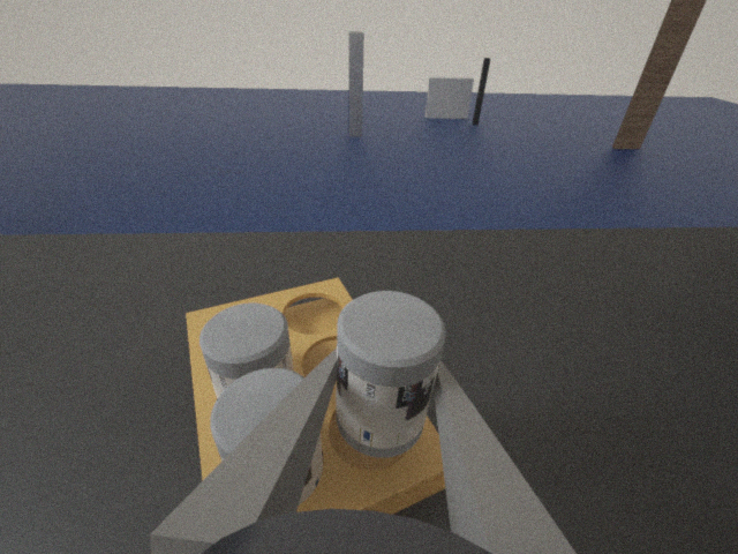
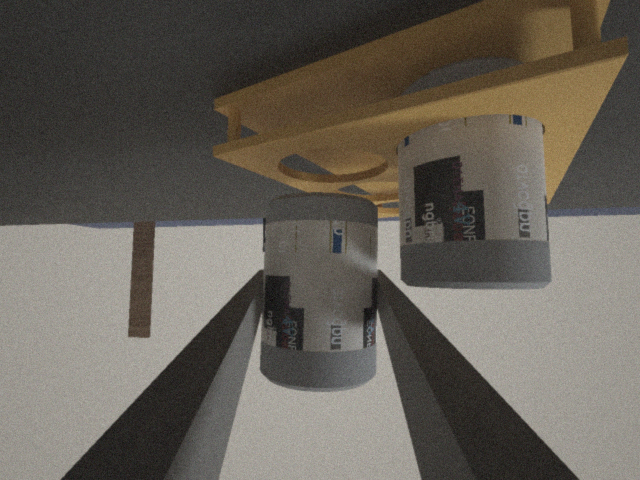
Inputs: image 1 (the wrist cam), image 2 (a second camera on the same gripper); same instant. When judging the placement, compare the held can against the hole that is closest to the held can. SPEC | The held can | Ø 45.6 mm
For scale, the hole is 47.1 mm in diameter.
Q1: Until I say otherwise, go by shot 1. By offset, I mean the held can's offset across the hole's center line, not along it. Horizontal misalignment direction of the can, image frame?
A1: right
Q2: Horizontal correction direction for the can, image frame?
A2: left
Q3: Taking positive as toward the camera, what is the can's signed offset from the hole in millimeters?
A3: +4 mm
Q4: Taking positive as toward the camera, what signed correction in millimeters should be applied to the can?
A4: -4 mm
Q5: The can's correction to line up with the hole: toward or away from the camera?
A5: Away
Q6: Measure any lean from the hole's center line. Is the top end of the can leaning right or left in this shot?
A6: Right.
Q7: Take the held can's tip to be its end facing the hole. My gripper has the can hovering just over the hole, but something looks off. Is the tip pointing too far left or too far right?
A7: Too far left.
